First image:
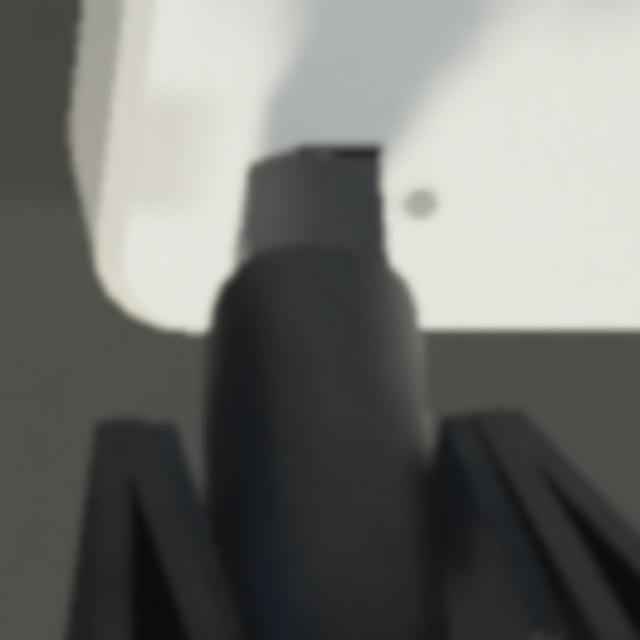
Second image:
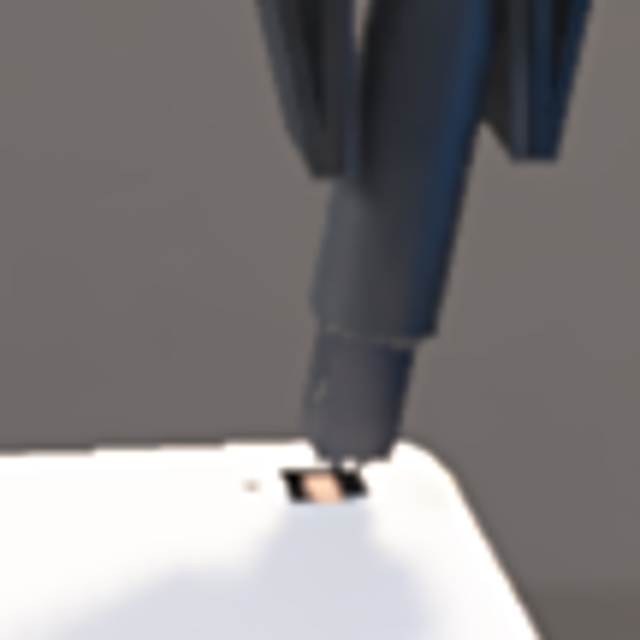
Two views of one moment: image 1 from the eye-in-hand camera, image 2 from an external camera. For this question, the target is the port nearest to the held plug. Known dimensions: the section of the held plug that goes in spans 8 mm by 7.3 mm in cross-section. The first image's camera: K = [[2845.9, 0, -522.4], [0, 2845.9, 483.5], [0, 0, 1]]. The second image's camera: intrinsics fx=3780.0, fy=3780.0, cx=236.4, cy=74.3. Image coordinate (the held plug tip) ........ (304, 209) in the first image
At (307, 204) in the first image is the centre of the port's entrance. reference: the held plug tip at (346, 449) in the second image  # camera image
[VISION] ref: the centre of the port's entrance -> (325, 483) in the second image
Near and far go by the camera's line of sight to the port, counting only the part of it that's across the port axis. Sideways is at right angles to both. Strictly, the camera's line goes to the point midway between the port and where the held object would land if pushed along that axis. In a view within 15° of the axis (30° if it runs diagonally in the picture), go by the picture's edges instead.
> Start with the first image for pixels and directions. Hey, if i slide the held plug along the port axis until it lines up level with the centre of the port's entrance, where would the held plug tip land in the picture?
(291, 169)
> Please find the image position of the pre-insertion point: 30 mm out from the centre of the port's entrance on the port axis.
(414, 529)
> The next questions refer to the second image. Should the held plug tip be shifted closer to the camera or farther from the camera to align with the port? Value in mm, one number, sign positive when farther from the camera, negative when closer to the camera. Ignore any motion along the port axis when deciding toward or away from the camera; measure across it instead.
2.2
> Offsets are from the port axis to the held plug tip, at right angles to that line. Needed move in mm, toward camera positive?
-2.2 mm
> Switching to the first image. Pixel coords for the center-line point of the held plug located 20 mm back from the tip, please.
(313, 415)
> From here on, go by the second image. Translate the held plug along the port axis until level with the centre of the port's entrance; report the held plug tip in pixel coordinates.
(344, 493)
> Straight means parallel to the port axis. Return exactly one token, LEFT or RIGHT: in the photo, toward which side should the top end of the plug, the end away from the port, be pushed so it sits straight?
LEFT
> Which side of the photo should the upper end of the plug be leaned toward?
The left.
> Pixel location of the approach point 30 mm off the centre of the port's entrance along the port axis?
(334, 158)
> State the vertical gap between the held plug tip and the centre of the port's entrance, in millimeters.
4.2
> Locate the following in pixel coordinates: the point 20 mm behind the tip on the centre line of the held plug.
(389, 234)
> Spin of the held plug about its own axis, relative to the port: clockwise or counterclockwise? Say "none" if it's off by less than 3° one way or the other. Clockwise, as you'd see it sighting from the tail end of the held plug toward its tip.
none
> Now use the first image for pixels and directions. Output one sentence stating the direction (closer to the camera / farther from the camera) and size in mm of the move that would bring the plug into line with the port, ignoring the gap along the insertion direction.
Move it 2.8 mm farther from the camera.
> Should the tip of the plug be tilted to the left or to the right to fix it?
The tip should be tilted to the left.
